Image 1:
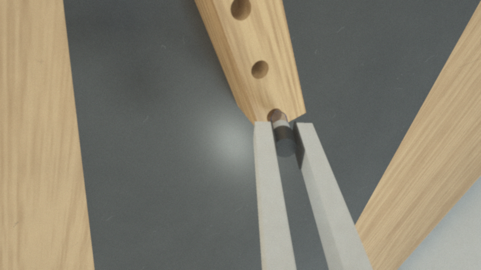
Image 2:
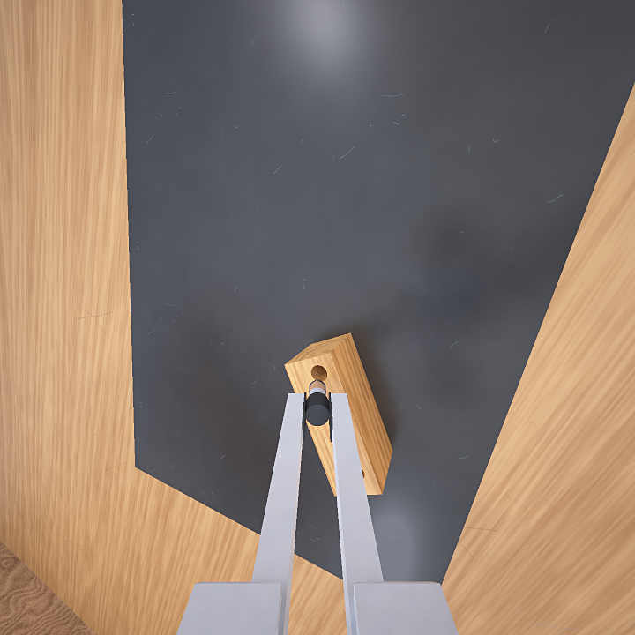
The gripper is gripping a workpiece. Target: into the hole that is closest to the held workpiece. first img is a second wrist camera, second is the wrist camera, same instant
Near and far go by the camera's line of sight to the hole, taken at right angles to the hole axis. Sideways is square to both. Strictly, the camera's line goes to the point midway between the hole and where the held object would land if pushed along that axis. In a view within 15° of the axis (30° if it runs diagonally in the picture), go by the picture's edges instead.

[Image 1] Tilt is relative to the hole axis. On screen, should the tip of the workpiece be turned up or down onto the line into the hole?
down
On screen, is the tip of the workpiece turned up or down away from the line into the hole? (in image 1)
up
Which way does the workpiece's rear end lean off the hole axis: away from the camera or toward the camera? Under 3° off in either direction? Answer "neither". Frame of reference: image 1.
toward
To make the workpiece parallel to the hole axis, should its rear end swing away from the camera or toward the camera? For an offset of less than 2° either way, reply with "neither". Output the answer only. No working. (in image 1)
away
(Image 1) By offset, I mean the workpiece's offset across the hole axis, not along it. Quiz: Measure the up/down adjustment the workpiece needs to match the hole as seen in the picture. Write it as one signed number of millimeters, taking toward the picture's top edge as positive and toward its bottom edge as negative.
-3.0 mm
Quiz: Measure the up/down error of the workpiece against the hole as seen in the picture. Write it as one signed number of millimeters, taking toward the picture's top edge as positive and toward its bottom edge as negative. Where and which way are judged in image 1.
+3.0 mm
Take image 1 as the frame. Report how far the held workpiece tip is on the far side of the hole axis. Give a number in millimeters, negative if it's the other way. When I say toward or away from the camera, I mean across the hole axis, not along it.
-2.8
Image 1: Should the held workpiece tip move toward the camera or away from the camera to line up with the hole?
away
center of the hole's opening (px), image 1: (274, 115)
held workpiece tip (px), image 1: (277, 111)
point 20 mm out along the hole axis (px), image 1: (290, 132)
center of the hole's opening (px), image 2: (319, 373)
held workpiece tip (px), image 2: (317, 381)
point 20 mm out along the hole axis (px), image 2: (305, 387)
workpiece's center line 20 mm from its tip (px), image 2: (317, 397)
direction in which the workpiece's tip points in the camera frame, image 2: [0.00, -0.23, 0.97]
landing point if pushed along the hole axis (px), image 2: (318, 379)
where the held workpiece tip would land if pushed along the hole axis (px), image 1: (275, 110)
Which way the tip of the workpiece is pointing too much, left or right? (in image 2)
It points too much to the left.
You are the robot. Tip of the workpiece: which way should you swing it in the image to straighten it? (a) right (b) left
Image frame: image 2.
a
